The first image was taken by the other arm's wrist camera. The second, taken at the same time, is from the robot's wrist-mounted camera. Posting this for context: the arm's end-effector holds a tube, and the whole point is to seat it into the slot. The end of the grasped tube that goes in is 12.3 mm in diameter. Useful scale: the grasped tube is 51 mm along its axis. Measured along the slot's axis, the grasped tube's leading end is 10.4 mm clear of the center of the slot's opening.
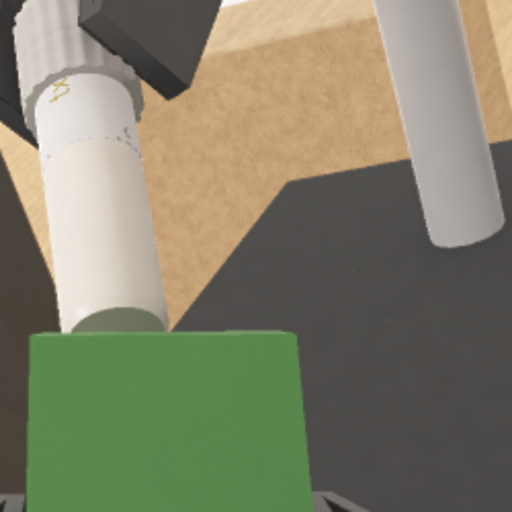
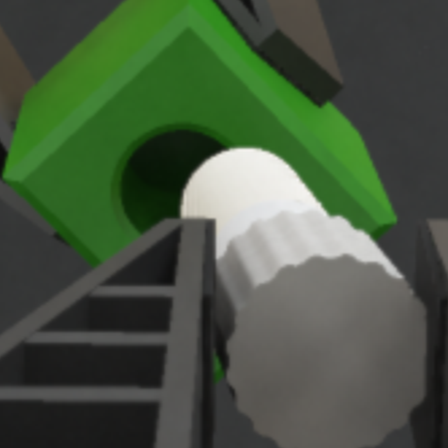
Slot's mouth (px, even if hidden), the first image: [165, 398]
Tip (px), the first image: [116, 336]
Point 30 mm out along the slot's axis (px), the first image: [157, 188]
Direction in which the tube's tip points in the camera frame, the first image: [0.13, 0.85, -0.52]
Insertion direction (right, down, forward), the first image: [0.02, 0.85, -0.52]
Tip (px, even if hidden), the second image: [242, 208]
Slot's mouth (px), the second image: [182, 192]
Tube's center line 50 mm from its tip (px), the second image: [329, 354]
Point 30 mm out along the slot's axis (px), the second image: [187, 284]
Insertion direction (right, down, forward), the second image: [-0.05, -0.27, 0.96]
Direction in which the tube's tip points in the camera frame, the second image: [-0.13, -0.20, 0.97]
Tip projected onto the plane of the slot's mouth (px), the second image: [237, 179]
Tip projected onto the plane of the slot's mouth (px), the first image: [118, 413]
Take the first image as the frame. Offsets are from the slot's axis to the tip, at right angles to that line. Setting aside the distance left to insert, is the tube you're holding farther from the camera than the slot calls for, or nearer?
Farther
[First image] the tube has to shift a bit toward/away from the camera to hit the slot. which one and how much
toward, 3 mm
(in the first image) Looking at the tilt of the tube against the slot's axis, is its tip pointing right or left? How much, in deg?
Right, 6°
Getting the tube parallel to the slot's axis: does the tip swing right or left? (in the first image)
Left
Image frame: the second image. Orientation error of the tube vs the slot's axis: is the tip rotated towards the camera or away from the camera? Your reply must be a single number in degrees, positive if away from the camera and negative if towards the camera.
3
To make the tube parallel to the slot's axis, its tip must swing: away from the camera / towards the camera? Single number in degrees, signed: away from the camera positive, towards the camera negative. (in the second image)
-3
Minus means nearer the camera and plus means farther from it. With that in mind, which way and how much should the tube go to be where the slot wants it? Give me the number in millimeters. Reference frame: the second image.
+1 mm
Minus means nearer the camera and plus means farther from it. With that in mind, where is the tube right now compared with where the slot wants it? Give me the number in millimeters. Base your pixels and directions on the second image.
-1 mm
